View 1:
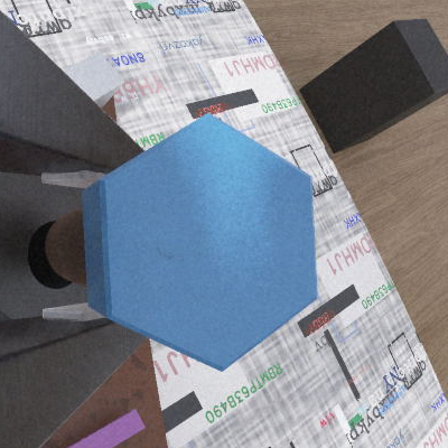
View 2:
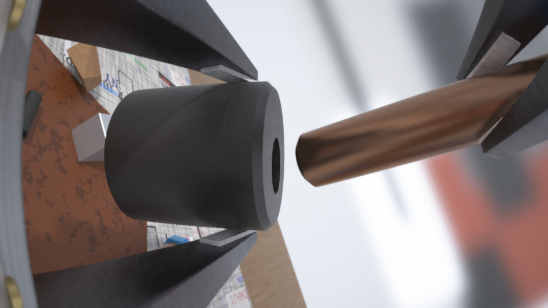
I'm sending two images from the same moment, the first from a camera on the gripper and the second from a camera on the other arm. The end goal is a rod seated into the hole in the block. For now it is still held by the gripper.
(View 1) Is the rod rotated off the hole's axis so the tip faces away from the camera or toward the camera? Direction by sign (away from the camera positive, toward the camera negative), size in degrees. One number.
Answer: 28
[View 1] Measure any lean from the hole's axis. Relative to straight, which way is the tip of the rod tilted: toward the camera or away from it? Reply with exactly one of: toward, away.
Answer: away
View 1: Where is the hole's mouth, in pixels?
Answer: (56, 254)
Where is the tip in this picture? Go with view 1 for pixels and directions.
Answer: (79, 246)
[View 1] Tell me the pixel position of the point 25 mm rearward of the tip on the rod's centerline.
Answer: (93, 246)
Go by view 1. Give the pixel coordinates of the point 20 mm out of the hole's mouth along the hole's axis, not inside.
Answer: (99, 255)
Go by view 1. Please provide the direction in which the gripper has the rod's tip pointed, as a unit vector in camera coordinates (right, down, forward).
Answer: [-0.33, 0.00, 0.94]
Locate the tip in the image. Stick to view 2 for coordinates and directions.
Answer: (306, 161)
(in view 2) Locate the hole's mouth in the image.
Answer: (276, 165)
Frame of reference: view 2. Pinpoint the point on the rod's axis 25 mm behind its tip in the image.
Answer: (376, 140)
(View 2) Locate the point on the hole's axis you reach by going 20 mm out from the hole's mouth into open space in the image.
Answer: (335, 166)
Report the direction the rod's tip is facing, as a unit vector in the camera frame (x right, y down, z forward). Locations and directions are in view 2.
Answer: [-0.81, 0.26, 0.52]
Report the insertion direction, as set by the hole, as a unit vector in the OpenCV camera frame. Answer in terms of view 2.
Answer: [-0.99, -0.01, 0.16]
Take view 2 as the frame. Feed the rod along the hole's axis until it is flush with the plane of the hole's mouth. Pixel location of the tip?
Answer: (277, 161)
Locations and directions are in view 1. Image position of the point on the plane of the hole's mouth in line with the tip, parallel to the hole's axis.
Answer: (58, 246)
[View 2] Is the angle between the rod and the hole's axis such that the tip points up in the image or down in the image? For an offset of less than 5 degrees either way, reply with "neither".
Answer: down
